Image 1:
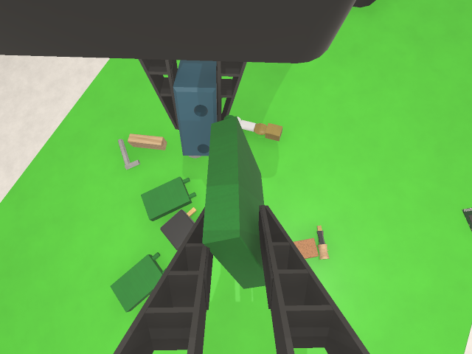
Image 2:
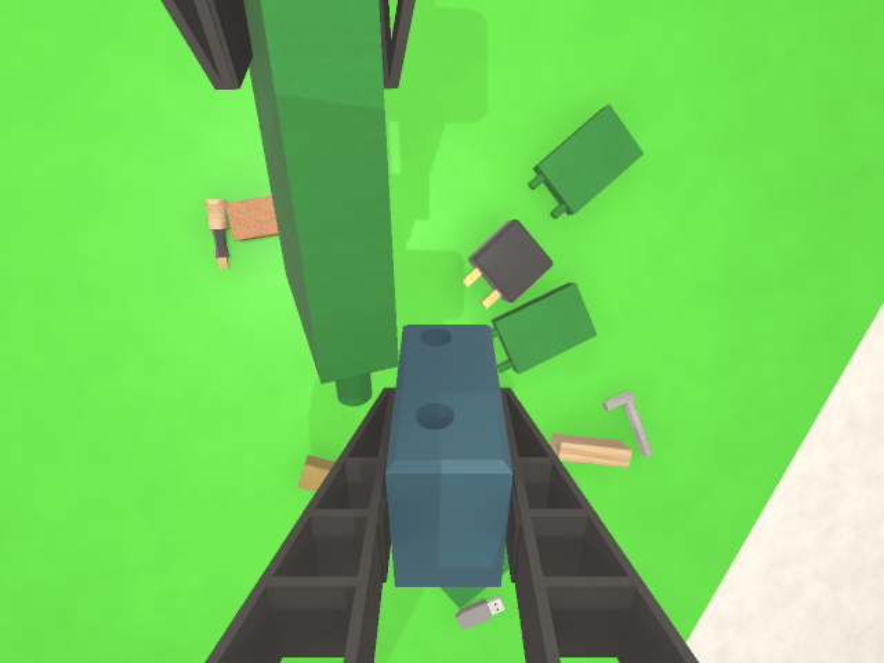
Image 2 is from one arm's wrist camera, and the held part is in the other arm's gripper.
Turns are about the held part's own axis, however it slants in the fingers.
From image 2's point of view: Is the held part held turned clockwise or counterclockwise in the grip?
Counterclockwise
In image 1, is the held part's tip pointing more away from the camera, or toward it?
Away
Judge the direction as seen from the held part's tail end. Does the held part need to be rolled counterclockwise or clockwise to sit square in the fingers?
Clockwise
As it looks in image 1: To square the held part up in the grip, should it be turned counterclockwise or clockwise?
Clockwise
